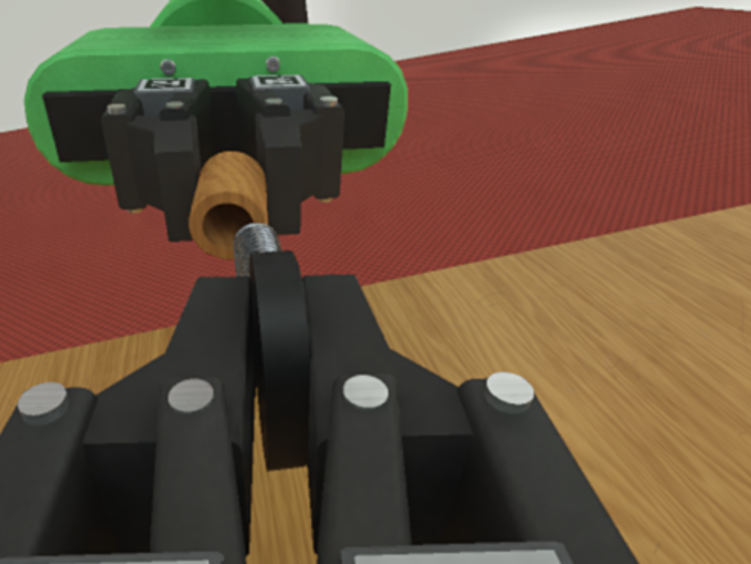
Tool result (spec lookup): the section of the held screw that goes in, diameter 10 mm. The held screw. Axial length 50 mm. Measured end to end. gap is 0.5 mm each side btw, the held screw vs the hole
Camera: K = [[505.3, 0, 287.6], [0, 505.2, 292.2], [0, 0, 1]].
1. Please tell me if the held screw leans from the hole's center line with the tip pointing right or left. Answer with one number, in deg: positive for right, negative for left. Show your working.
Tip at [256, 243]
30 mm back along its center line: [272, 330]
If it were straight, that would be at [256, 331]
The difference has a component of 16.1 px right
At about 6.14 px/mm, that's 16.1 / 6.14 = 2.6 mm
Its tail end leans asin(2.6 / 30) = 5° that way, so its tip points left
Answer: -5

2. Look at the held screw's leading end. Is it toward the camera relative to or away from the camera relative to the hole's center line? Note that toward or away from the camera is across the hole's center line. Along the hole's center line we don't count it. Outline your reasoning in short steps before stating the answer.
Tip at [256, 243], hole at [228, 226]
Gap along the axis ≈ 1.3 mm
Pushed straight in, it lands at [256, 240]
Its miss has a component of 11.7 px away from the camera
Scale that way ≈ 4.22 px/mm
Offset = 11.7 / 4.22 = 2.8 mm
Answer: Away

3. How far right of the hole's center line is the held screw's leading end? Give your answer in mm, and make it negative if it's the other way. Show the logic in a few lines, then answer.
Tip at [256, 243], hole at [228, 226]
Gap along the axis ≈ 1.3 mm
Pushed straight in, it lands at [256, 240]
Its miss has a component of 28.3 px right
Scale that way ≈ 4.74 px/mm
Offset = 28.3 / 4.74 = 6.0 mm
Answer: 6.0

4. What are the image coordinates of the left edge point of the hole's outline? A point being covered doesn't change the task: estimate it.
[202, 225]

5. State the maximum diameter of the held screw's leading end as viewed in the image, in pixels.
45

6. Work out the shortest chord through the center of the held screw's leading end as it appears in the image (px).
40

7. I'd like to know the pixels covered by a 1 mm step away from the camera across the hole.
4.3

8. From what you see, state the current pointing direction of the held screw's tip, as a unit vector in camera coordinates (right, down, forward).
[-0.14, -0.56, 0.82]
